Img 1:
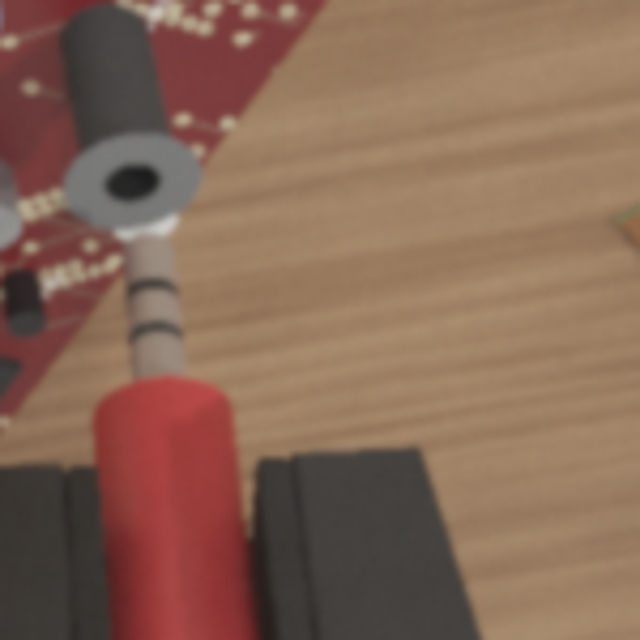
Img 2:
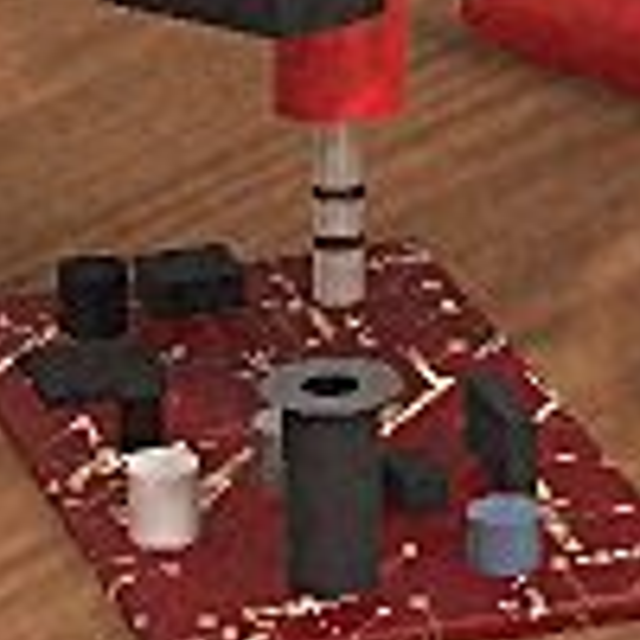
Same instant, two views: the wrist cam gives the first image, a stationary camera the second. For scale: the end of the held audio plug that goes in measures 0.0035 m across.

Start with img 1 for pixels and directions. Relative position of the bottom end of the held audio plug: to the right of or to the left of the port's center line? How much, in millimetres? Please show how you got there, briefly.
Tip at [147, 243], port at [132, 182]
Gap along the axis ≈ 6.5 mm
Pushed straight in, it lands at [133, 174]
Its miss has a component of 2.4 px to the right
Scale that way ≈ 14.39 px/mm
Offset = 2.4 / 14.39 = 0.2 mm
Answer: right, 0.2 mm

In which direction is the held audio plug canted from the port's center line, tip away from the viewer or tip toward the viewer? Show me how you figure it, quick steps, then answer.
If it were straight, the held audio plug would be seen about 49° from end-on
It's seen about 52° from end-on
Its rear end leans 52 - 49 = 3° away from the viewer, so its tip points toward the viewer
Answer: toward

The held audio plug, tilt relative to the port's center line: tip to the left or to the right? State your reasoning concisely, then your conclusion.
Tip at [147, 243]
20 mm back along its center line: [170, 497]
If it were straight, that would be at [195, 485]
The difference has a component of 27.3 px to the left
At about 16.24 px/mm, that's 27.3 / 16.24 = 1.7 mm
Its rear end leans asin(1.7 / 20) = 5° that way, so its tip points to the right
Answer: right
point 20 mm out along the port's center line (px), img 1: [177, 410]
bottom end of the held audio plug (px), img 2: [338, 303]
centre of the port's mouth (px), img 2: [330, 385]
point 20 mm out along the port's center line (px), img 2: [327, 115]
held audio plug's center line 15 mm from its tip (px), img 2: [338, 92]
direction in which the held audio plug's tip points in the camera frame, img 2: [0.08, 0.92, 0.37]
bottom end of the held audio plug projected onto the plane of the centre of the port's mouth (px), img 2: [339, 389]
